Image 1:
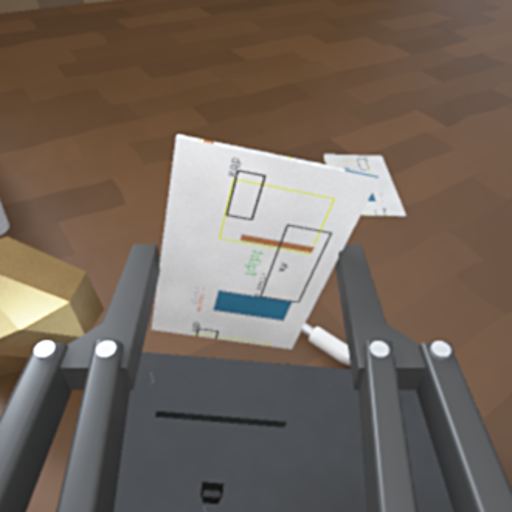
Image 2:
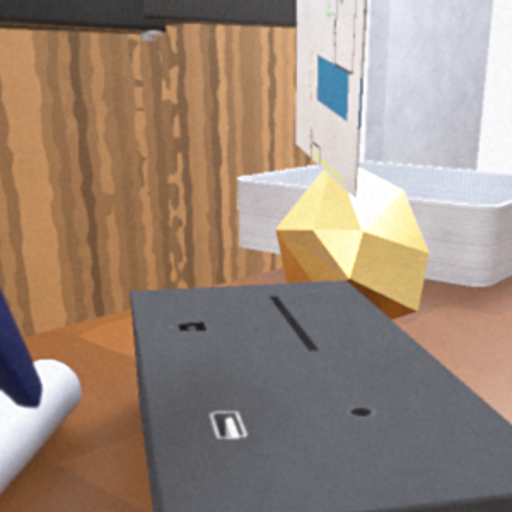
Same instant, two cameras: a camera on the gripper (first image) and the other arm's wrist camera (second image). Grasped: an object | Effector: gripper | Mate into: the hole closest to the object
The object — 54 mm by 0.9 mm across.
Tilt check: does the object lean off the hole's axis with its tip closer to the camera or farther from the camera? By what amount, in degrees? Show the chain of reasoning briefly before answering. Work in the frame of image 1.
Tip at (223, 338)
50 mm back along its center line: (251, 250)
If it were straight, that would be at (225, 242)
The difference has a component of 5.9 px closer to the camera
At about 2.2 px/mm, that's 5.9 / 2.2 = 2.7 mm
Its rear end leans asin(2.7 / 50) = 3° that way, so its tip points farther from the camera
Final answer: farther, 3°
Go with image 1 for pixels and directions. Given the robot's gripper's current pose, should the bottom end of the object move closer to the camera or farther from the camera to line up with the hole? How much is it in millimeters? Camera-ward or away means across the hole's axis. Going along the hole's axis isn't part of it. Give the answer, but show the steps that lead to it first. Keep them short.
Image 1: tip at (223, 338), hole at (220, 419)
Image 2: tip at (323, 168), hole at (291, 320)
Let g be the gap along the axis, d the offset away from image 1's camera, and s the offset to the right in image 1
s ≈ 0.2 mm
In image 1 it looks 28.9 mm out along the axis: 0.46 g + 0.89 d = 28.9
In image 2 it looks 43.2 mm out along the axis: 0.95 g + 0.09 d - 0.28 s = 43.2
Solving: g = 44.6 mm, d = 9.4 mm
Final answer: closer, 9.4 mm
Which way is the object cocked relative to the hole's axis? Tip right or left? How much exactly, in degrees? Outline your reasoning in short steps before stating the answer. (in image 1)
Tip at (223, 338)
50 mm back along its center line: (251, 250)
If it were straight, that would be at (225, 242)
The difference has a component of 26.2 px right
At about 3.22 px/mm, that's 26.2 / 3.22 = 8.1 mm
Its rear end leans asin(8.1 / 50) = 9° that way, so its tip points left
Final answer: left, 9°
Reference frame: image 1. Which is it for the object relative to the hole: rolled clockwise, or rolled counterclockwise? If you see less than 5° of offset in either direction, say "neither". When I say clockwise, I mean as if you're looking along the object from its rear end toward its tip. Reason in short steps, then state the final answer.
Across its tip, its midline runs from (155, 329) to (287, 347)
Matched to the hole, that would run from (156, 326) to (287, 350)
So it's rolled about 3° counterclockwise
Final answer: neither
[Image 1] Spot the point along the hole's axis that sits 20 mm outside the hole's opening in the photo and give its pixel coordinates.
(221, 394)
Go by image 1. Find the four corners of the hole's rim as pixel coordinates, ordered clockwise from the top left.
(156, 410), (285, 421), (285, 427), (155, 417)
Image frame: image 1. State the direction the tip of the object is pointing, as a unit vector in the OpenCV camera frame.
[-0.23, 0.68, 0.70]
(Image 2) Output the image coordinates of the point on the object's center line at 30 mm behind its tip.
(327, 54)
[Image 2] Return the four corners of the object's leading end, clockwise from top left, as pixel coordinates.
(297, 145), (300, 145), (355, 197), (352, 197)
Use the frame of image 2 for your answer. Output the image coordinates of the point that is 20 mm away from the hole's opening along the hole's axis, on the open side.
(291, 255)
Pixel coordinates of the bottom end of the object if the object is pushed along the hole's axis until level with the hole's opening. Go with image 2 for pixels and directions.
(320, 318)
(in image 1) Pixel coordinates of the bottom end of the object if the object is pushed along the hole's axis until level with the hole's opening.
(221, 399)
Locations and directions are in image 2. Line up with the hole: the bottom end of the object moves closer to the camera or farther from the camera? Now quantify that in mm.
closer, 3.0 mm
